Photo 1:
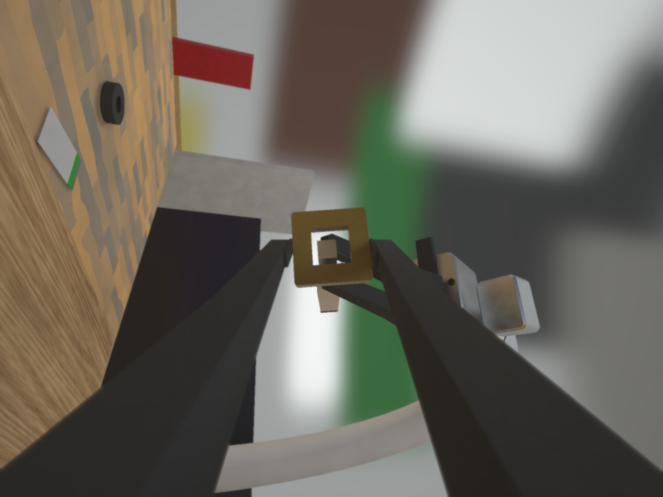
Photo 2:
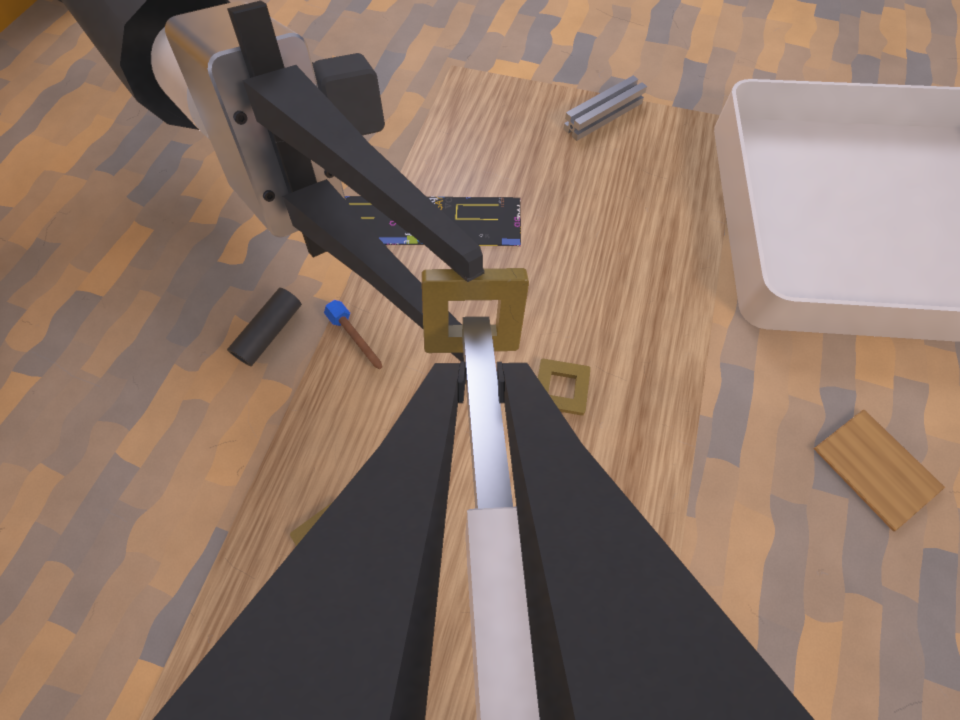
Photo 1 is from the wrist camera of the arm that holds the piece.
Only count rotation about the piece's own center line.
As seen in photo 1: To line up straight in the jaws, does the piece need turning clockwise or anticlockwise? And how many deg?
Clockwise, 4°

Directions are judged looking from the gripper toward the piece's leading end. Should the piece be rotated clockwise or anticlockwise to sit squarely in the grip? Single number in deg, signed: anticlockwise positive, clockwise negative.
-4

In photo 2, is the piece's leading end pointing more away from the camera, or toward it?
Toward

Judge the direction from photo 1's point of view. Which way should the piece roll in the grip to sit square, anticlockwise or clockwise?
Clockwise

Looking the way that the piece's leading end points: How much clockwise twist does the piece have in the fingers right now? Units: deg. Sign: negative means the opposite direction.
-4
